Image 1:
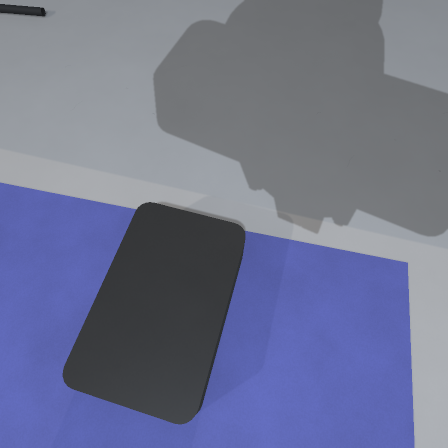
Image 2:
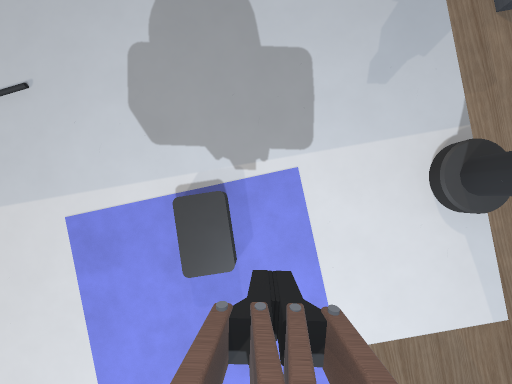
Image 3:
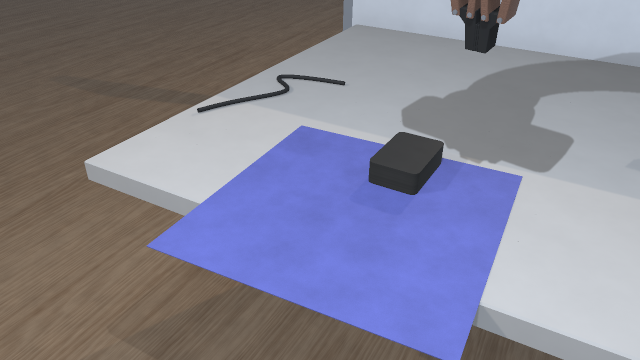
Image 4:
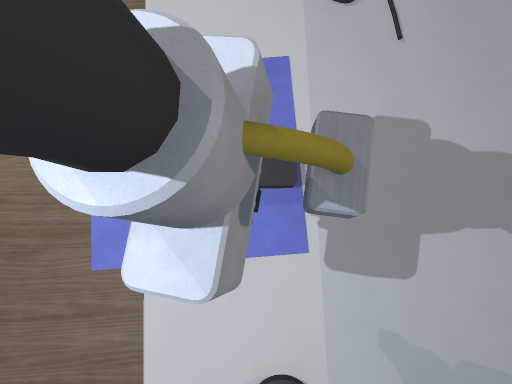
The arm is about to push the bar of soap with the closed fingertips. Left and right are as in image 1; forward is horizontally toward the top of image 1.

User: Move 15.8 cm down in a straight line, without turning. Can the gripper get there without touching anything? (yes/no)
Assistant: yes
